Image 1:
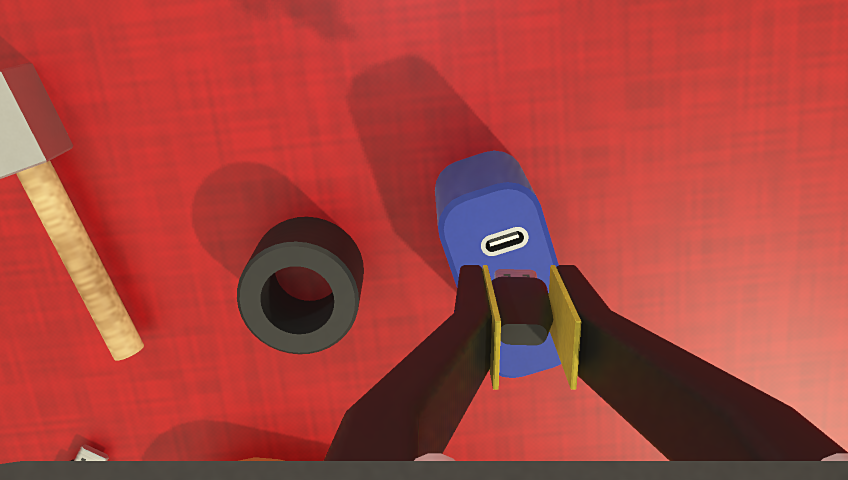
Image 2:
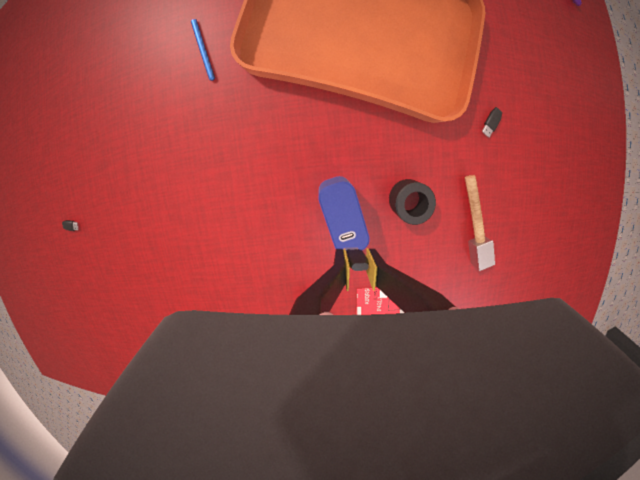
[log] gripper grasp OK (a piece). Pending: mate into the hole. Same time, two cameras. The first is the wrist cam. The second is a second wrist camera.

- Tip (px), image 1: (515, 274)
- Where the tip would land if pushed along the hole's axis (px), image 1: (503, 239)
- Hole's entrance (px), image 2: (347, 236)
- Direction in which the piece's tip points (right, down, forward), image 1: [0.07, -0.35, 0.93]
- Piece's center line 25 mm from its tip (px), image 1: (522, 332)

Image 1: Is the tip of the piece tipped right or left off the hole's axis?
Right

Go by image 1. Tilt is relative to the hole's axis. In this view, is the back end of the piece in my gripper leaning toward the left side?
Yes

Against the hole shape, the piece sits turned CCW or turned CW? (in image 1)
CW

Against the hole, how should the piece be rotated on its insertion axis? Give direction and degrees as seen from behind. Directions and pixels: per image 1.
Anticlockwise 19°
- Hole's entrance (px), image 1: (504, 241)
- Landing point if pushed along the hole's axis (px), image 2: (347, 237)
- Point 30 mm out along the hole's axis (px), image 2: (352, 253)
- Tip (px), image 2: (351, 249)
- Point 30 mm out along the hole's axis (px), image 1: (521, 293)

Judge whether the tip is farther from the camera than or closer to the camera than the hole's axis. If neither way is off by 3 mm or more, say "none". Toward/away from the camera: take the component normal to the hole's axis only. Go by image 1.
none

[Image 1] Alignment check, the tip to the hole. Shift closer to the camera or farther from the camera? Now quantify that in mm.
Farther, 0.6 mm
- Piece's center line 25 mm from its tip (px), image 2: (360, 266)
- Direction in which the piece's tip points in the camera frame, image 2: [-0.07, -0.30, 0.95]
